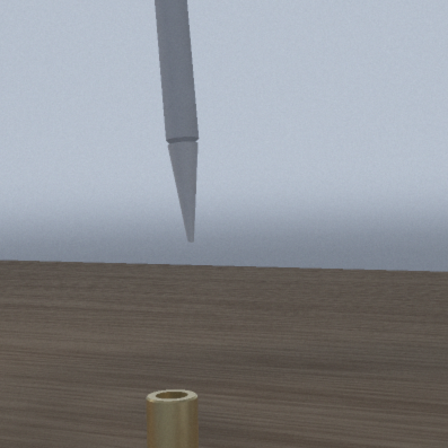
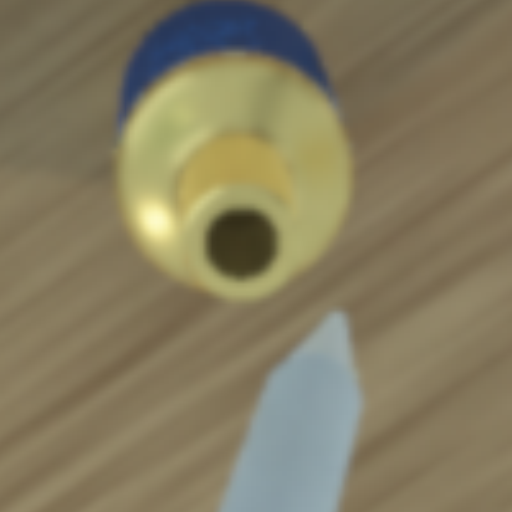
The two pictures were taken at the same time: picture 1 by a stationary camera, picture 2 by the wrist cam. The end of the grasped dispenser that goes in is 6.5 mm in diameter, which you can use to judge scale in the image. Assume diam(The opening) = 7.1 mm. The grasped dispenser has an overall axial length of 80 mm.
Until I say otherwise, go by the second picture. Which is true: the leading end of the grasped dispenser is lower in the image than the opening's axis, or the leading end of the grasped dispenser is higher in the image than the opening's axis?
Higher
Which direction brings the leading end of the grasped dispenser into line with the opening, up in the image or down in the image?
Down
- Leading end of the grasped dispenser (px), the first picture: (190, 241)
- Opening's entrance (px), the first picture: (171, 395)
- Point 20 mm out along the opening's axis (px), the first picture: (169, 302)
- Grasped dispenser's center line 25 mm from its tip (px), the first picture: (181, 124)
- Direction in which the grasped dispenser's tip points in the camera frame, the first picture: [0.09, 0.99, -0.11]
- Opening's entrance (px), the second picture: (241, 243)
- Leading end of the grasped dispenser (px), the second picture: (337, 319)
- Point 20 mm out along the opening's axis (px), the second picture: (248, 301)
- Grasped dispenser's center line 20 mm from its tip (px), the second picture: (314, 394)
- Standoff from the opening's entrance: 33.1 mm
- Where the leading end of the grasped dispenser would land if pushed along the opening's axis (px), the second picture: (313, 220)
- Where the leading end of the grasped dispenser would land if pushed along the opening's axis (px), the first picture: (194, 400)
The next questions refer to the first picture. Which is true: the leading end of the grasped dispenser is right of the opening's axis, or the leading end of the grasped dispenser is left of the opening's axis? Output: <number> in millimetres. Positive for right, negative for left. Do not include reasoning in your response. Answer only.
4.8
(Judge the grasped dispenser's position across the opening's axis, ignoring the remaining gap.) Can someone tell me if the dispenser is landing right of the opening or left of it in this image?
It's landing right of it.
